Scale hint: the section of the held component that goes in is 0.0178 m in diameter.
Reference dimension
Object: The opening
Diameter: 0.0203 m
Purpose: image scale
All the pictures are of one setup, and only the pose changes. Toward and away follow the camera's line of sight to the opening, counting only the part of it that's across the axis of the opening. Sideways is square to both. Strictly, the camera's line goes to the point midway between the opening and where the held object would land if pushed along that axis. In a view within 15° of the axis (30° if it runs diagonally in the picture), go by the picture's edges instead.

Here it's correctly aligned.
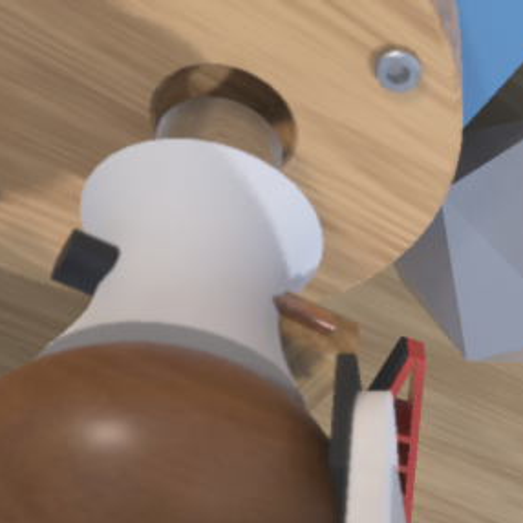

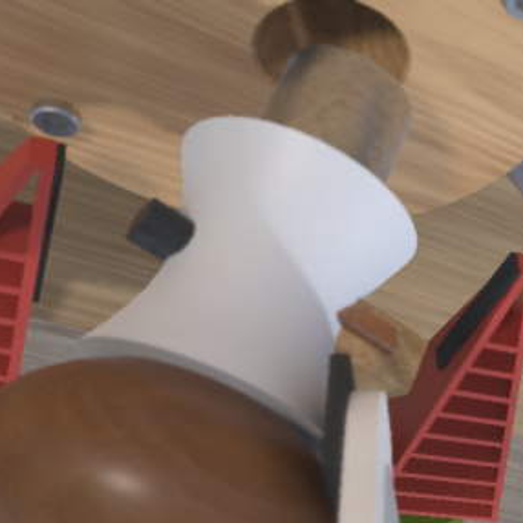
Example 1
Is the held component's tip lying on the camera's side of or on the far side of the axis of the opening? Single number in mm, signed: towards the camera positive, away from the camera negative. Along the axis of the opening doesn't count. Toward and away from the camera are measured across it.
-0.4
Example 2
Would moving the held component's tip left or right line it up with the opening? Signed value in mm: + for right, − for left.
-2.7
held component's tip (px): [351, 92]

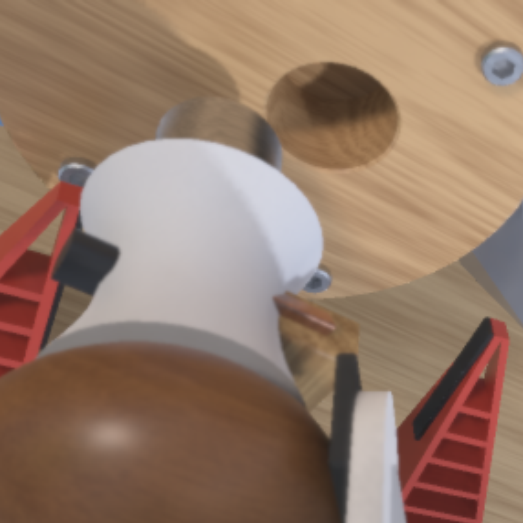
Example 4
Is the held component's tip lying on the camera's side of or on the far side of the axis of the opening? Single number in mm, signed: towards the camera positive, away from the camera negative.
+0.5
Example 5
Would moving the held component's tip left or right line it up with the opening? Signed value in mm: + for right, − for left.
+15.9
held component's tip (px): [221, 145]

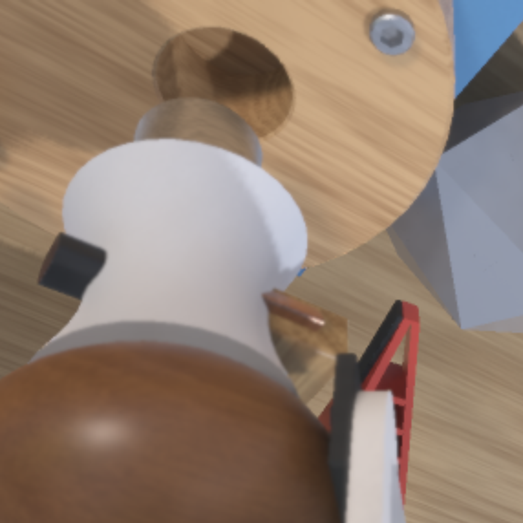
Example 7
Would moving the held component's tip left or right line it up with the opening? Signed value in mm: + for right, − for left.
+1.9
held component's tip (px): [199, 146]

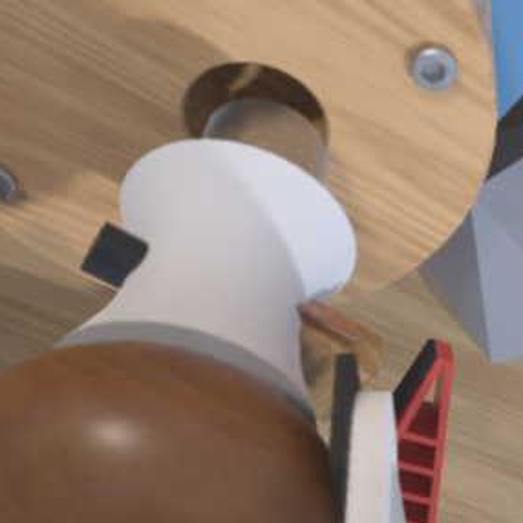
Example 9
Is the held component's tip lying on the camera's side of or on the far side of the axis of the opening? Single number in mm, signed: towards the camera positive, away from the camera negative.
-1.0
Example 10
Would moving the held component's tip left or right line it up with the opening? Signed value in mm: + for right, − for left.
-2.1
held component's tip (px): [268, 147]

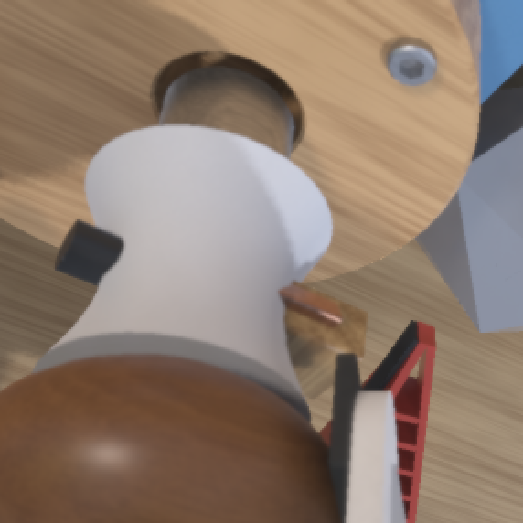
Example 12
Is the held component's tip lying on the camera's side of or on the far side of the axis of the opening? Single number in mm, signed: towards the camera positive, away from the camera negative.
-0.1
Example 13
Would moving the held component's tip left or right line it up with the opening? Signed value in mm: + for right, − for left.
-0.2
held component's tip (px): [230, 114]

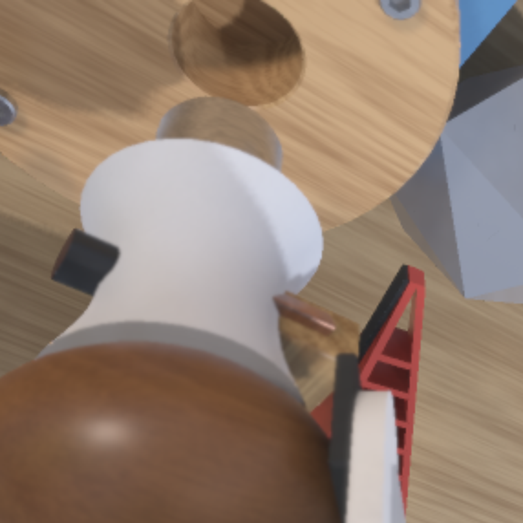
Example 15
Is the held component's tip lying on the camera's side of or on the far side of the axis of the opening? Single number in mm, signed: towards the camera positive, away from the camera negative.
0.0
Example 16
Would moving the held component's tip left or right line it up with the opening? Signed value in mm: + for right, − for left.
-0.1
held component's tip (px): [221, 145]

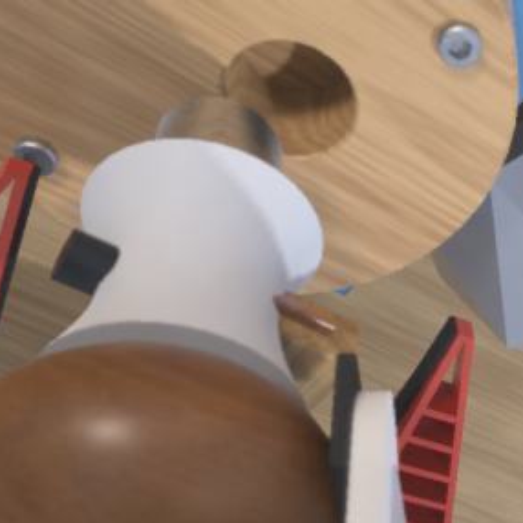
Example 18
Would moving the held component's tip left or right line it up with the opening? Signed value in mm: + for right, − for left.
+8.5
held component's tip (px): [221, 145]
